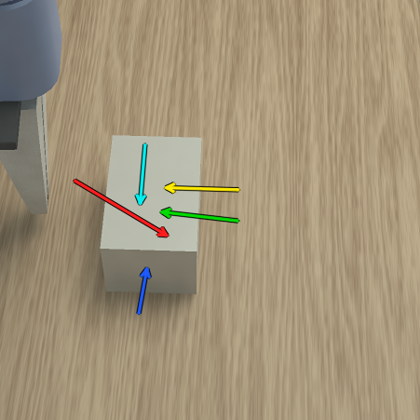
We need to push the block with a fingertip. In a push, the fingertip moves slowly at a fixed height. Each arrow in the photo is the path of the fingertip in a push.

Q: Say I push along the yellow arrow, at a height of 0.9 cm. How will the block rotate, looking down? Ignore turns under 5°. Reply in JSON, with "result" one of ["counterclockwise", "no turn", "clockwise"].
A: {"result": "counterclockwise"}
